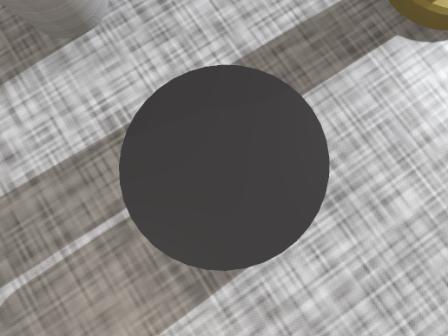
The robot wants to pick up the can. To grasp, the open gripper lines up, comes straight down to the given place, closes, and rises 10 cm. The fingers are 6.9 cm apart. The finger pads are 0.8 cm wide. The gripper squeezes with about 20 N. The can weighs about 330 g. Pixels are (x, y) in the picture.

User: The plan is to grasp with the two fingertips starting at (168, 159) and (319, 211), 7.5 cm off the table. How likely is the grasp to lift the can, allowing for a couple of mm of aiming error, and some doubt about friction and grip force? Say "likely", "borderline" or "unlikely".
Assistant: borderline
